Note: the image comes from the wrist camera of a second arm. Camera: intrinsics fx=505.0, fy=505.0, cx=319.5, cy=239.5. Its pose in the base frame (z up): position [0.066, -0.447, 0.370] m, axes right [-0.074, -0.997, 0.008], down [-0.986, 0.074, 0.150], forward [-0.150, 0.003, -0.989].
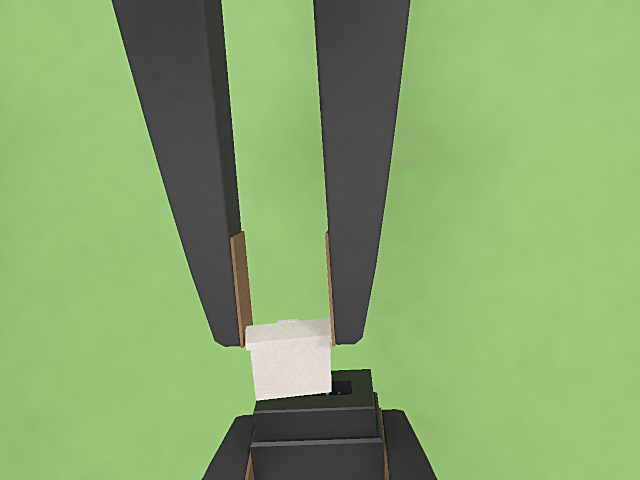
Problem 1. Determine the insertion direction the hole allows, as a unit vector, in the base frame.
[-0.99, 0.00, -0.17]

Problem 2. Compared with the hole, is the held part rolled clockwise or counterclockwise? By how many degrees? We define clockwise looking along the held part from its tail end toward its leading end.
9° counterclockwise

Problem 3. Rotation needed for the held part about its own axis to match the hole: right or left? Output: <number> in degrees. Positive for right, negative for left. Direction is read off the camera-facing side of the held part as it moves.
-9

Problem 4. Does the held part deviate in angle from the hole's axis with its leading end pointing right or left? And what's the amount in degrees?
2° left

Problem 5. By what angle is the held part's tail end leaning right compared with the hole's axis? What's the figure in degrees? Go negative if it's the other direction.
2

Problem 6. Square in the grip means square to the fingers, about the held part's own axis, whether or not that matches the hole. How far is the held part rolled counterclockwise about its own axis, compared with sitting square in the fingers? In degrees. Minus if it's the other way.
13

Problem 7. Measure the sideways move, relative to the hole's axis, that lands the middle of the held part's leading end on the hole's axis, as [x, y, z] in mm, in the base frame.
[0.9, -5.1, -5.1]

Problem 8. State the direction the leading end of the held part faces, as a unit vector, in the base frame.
[-0.94, 0.05, -0.35]

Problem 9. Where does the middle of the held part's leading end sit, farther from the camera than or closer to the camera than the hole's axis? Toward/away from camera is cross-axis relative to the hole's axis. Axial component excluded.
closer

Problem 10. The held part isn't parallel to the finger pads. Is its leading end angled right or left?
left

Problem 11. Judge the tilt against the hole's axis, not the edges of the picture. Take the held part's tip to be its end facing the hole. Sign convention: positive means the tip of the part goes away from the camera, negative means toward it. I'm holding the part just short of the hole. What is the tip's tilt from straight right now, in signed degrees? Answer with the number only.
11

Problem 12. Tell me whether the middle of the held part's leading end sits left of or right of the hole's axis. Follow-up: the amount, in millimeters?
5 mm left

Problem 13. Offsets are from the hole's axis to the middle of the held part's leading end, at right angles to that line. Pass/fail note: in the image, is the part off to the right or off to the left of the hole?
Off to the left
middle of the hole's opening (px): (315,388)
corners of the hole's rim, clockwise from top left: (280,383), (351,380), (352,394), (277,397)
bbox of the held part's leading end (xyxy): [255, 376, 331, 401]
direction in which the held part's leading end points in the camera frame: [0.02, 0.87, 0.48]
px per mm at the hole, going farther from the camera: 2.3
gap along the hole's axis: 4 mm
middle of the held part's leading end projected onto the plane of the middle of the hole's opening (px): (294,403)
